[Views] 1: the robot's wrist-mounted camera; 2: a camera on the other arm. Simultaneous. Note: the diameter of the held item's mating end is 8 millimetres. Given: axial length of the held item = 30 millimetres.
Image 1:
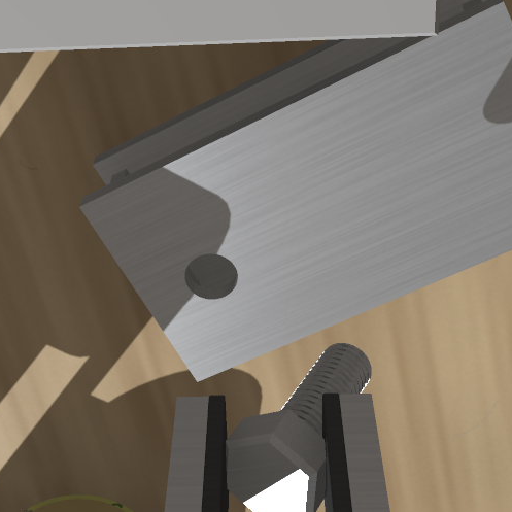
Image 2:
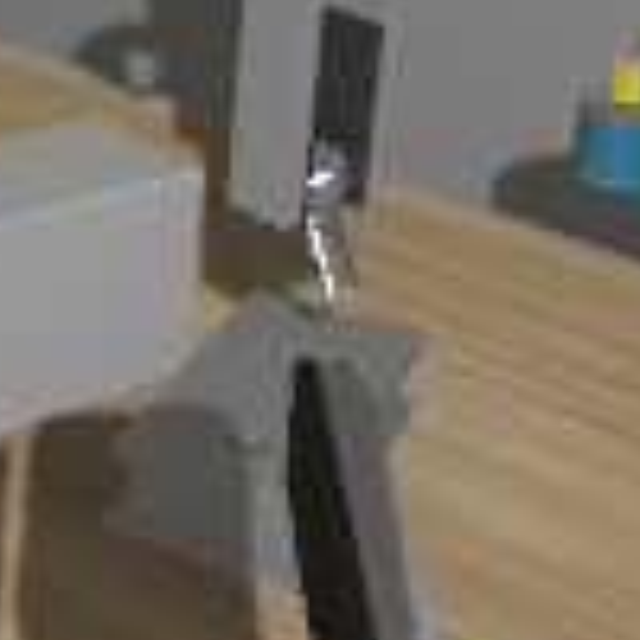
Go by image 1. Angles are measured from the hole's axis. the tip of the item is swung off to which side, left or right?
right
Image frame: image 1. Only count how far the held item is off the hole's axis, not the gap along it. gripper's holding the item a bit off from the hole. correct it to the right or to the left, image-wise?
to the left
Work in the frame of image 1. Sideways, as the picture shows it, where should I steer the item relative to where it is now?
Further left
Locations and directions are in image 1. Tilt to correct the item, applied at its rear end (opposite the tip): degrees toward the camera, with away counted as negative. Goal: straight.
-4°
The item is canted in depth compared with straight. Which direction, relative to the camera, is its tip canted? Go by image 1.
Away from the camera
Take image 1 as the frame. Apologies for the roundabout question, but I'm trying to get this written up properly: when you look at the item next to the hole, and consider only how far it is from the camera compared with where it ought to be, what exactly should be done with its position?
Move it farther from the camera
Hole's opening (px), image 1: (211, 276)
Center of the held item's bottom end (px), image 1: (347, 365)
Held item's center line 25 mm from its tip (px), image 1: (281, 460)
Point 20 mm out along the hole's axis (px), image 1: (206, 343)
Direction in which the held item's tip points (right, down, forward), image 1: [0.44, -0.39, 0.81]
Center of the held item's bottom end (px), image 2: (340, 285)
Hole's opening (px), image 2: (247, 442)
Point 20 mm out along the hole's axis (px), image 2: (259, 350)
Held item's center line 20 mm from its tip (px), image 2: (317, 203)
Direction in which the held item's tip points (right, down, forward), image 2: [0.34, 0.80, 0.50]
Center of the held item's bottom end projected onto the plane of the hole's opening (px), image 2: (322, 408)
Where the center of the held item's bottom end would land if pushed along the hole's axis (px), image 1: (335, 270)
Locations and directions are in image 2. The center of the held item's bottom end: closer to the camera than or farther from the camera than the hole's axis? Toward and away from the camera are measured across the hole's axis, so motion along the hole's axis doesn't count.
Farther
